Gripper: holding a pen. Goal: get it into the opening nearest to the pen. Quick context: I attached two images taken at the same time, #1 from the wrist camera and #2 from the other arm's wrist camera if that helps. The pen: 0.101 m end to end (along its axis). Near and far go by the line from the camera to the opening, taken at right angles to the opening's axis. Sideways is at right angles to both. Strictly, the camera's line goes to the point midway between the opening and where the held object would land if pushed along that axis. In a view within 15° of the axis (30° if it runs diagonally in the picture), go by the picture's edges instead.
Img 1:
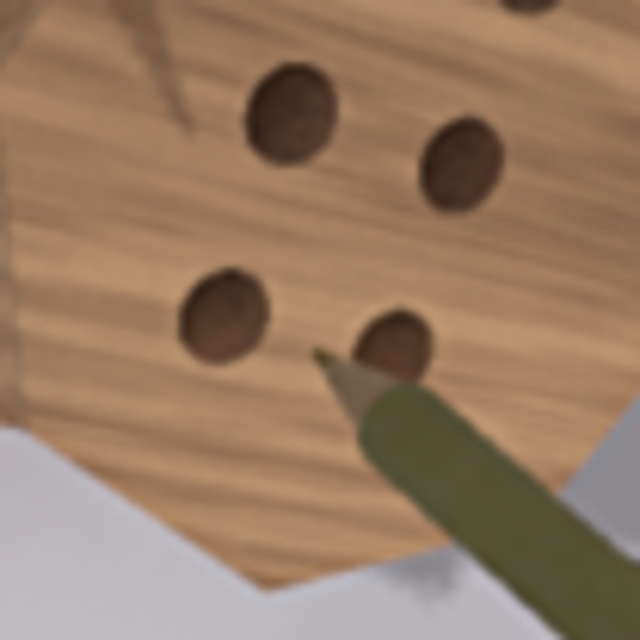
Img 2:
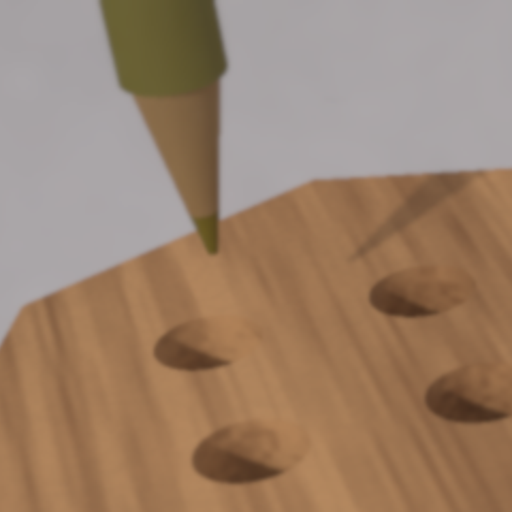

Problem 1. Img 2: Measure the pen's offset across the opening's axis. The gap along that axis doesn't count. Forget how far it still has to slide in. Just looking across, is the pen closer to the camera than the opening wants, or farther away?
closer
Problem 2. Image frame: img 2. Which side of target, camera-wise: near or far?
Near.
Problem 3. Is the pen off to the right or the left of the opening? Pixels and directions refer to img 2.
It's off to the right.
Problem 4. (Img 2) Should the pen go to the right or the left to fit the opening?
It should go to the left.
